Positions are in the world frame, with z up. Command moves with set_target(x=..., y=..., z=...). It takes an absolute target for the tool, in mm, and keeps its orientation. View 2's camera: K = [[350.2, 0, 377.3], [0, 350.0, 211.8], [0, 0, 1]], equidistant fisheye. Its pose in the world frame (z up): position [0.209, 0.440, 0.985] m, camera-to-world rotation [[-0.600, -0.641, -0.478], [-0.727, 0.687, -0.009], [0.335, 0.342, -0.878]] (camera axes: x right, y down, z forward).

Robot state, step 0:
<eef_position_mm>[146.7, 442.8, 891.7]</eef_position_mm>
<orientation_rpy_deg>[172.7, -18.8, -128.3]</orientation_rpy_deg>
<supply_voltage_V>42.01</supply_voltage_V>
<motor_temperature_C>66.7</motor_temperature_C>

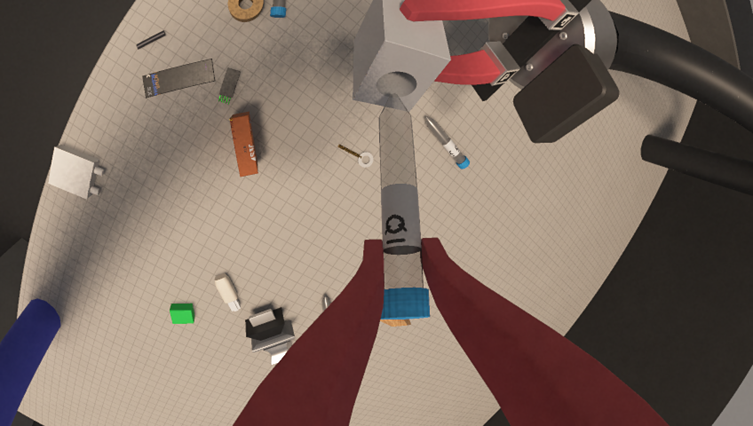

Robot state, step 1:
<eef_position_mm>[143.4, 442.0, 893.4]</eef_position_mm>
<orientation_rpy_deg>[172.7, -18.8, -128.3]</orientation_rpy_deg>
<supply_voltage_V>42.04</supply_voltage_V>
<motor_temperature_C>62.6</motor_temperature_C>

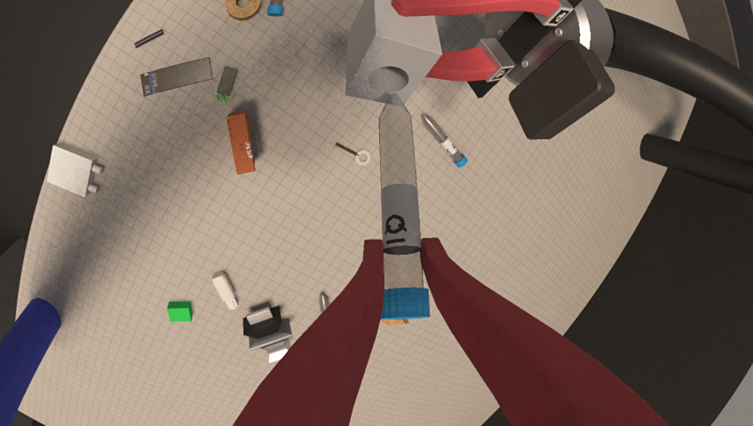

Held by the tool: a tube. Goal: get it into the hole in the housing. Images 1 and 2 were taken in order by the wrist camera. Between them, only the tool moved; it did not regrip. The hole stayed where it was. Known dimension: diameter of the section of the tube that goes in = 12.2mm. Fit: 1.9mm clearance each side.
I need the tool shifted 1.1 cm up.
set_target(x=143.4, y=442.0, z=904.4)

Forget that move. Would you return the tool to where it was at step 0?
set_target(x=146.7, y=442.8, z=891.7)

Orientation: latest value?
[172.7, -18.8, -128.3]
